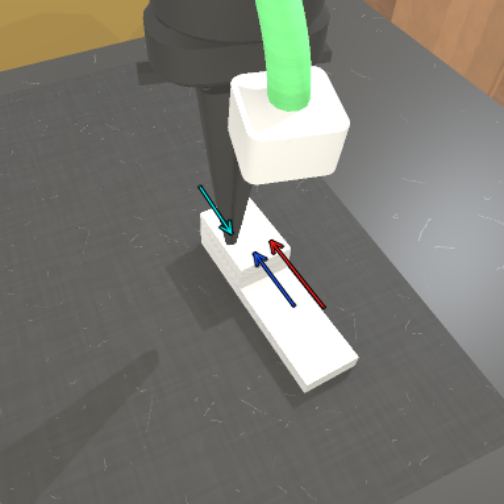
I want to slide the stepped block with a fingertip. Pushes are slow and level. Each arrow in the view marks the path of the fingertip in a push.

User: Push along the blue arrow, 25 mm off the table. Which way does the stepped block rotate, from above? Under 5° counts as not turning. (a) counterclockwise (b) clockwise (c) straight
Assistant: c
